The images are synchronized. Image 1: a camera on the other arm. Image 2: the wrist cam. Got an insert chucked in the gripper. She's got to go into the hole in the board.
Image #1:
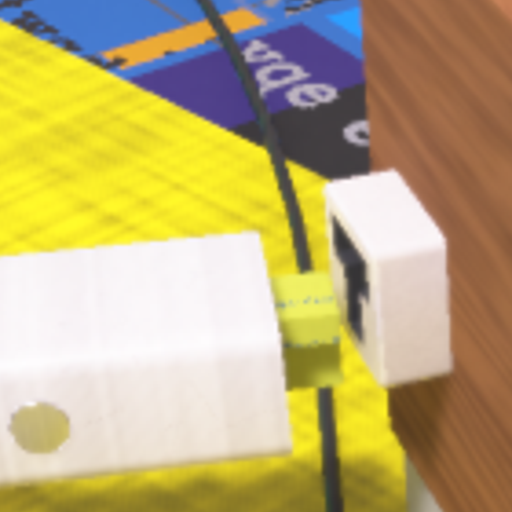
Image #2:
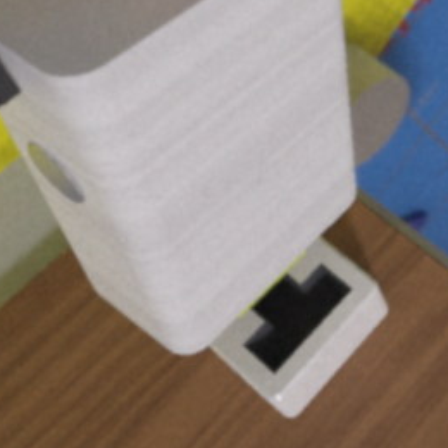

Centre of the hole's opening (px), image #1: (352, 286)
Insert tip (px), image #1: (338, 335)
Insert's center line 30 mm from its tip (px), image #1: (47, 366)
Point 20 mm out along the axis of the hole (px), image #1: (163, 325)
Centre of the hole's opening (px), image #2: (278, 298)
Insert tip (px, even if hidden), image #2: (240, 263)
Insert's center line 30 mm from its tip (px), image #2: (191, 84)
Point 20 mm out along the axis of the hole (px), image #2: (221, 225)
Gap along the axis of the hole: 1.9 mm
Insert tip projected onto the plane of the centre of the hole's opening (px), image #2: (246, 269)
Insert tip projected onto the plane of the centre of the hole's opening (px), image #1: (355, 331)
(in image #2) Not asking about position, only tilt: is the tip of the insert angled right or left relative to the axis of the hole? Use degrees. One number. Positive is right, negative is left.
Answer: -7
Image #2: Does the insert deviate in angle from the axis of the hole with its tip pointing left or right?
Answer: Left
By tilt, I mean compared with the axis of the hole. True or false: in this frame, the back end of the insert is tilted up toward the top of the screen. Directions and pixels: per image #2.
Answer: True
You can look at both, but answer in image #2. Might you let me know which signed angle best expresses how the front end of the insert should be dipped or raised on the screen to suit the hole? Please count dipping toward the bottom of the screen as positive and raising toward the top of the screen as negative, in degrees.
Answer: -9°
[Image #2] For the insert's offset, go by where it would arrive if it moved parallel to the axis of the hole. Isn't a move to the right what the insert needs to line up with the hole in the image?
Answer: Yes
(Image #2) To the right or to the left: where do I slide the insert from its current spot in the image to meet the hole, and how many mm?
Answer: To the right, 4.2 mm
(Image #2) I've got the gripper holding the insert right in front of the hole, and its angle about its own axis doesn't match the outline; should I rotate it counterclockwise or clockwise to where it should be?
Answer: Rotate it 4° clockwise.
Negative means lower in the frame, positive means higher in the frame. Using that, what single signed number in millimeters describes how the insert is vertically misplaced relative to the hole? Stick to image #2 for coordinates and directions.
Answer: +3.3 mm
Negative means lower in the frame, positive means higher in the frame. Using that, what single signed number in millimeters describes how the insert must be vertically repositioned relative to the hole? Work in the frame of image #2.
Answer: -3.3 mm
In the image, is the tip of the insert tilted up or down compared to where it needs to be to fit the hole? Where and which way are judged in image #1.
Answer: down
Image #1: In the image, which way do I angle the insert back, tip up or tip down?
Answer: Tip up
